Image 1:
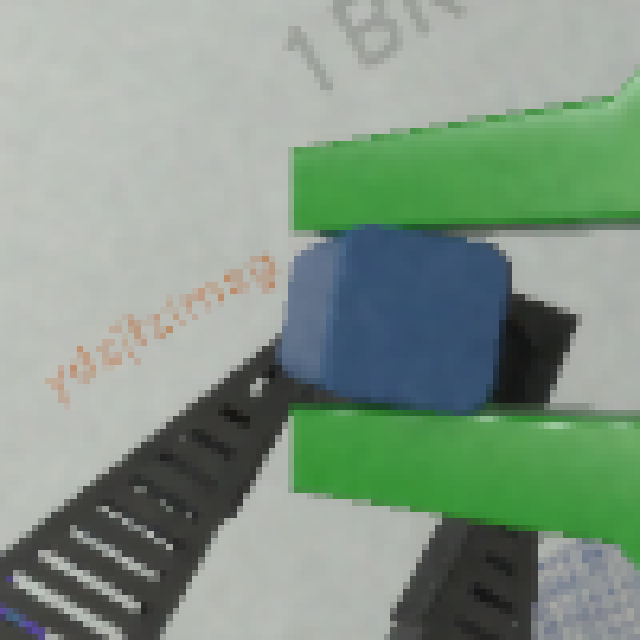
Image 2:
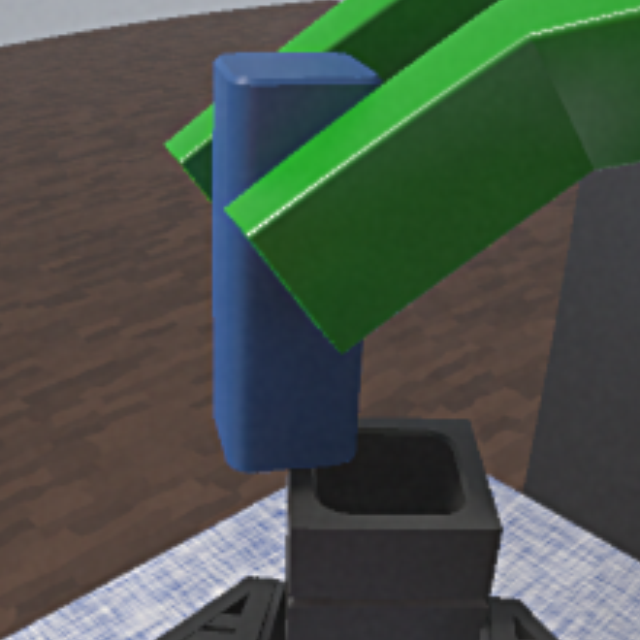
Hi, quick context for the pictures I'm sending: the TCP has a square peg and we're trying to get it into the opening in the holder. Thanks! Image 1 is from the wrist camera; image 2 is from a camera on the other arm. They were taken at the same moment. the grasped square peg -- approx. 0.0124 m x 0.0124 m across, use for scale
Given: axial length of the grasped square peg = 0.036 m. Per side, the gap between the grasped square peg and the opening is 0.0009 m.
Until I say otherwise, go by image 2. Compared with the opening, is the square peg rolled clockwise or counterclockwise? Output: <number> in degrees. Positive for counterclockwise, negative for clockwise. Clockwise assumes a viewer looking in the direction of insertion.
+11.4
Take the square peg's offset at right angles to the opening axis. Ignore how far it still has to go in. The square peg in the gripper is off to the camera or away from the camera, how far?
Away from the camera, 1.2 mm.
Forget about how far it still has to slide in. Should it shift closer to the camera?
Yes
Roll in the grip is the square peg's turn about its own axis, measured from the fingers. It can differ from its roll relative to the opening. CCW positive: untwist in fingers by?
+8.5°
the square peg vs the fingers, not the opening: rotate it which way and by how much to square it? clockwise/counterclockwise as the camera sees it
counterclockwise, 8.5°
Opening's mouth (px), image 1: (446, 378)
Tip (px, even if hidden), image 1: (351, 319)
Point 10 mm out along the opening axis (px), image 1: (467, 382)
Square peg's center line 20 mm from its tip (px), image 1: (383, 319)
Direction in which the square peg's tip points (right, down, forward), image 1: [0.04, 0.00, 1.00]
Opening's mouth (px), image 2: (388, 468)
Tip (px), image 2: (283, 436)
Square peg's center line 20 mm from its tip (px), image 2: (288, 244)
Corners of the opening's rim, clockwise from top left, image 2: (314, 429), (449, 431), (470, 512), (318, 511)
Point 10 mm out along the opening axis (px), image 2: (397, 379)
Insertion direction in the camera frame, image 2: [-0.06, 0.84, 0.53]
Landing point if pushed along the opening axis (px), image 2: (282, 455)
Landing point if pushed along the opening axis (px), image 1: (348, 319)
